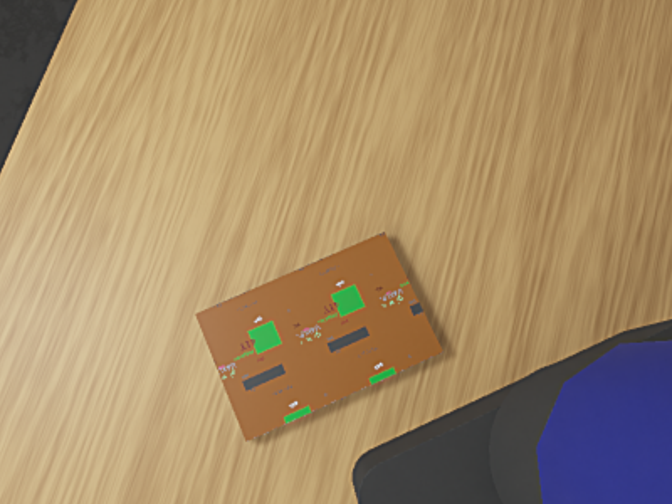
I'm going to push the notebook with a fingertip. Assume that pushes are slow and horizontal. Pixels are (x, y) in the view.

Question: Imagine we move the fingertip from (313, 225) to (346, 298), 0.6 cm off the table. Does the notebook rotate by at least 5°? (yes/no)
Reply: yes
